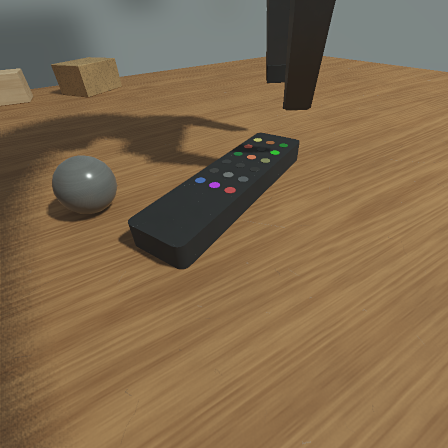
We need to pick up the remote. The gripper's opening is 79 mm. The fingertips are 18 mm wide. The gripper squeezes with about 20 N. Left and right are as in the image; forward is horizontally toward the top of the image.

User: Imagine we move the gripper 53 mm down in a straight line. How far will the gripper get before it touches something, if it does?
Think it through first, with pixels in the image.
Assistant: Path of the gripper's tip: [284, 93] to [278, 155]
Height above the table: 50 mm to -3 mm
After 34 mm, a finger hits the remote at [286, 154].
Answer: About 34 mm
